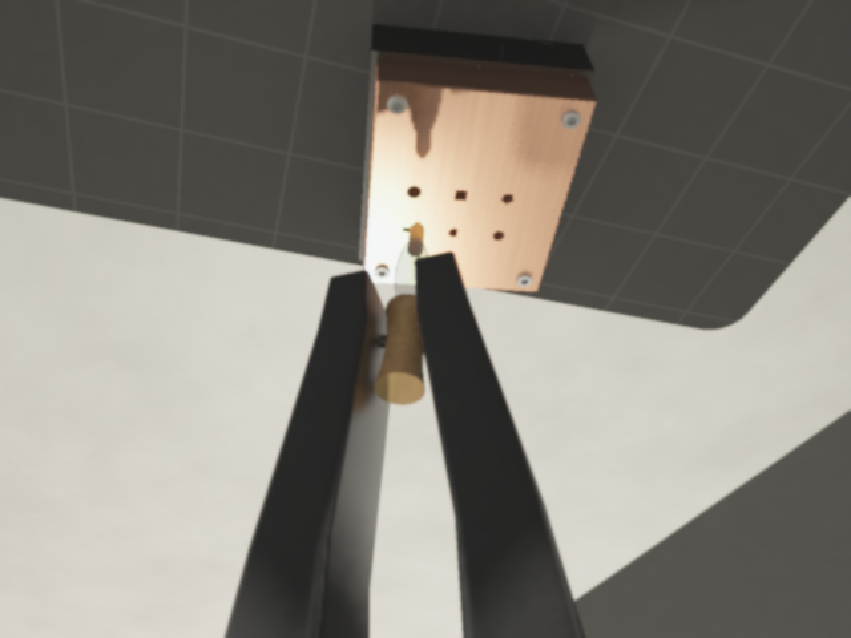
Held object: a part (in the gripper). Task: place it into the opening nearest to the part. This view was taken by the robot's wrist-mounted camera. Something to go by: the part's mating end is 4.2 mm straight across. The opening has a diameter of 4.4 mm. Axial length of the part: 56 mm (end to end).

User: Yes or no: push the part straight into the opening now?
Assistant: No. Swing the part's tail end 6° to the right, pivoting on its tip. Move the part 1 mm to the left and 1 mm nearer to the camera. Then slide it straight in.
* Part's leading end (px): [417, 224]
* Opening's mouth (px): [413, 192]
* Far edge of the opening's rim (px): [414, 198]
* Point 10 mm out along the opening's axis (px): [414, 214]
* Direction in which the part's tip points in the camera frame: [0.06, -0.71, 0.70]
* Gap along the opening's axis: 13 mm
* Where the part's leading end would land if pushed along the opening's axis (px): [416, 194]
